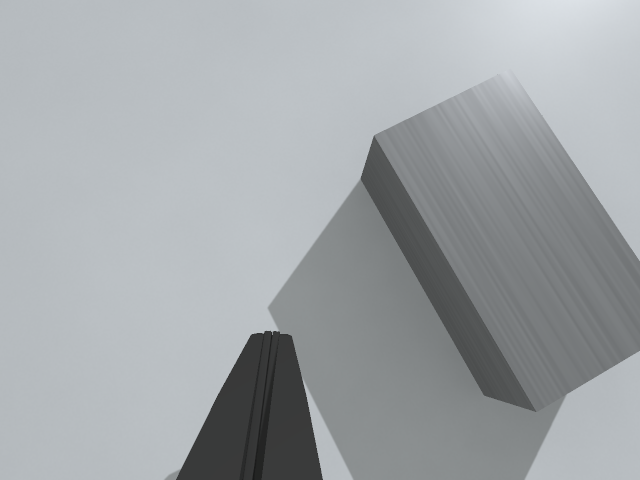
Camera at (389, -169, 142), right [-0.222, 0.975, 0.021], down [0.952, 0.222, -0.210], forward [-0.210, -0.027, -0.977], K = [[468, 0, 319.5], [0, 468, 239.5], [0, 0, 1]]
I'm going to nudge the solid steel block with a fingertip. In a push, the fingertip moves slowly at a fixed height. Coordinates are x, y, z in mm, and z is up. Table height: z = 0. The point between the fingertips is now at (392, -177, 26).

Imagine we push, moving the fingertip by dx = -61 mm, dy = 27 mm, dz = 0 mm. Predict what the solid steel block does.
It slides, and turns clockwise by about 25° (seen from above).
